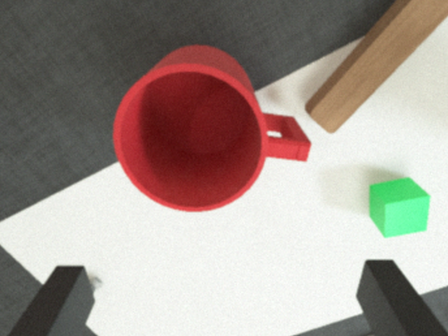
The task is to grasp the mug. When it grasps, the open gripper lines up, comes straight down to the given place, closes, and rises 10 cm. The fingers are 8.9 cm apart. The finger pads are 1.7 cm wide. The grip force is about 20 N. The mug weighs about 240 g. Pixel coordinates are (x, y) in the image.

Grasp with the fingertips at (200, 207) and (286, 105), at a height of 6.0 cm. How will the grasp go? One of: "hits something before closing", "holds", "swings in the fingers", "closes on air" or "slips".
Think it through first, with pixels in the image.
Way in: clear.
The fingers overlap it by 3.1 cm from their tips.
Width at the pads: 6.2 cm
Once gripped, the pads press on it head-on.
Weight: about 240 g
Center of mass: (206, 120), 3.1 cm horizontally from the middle of where it's gripped
The pads can hold that.
Answer: holds
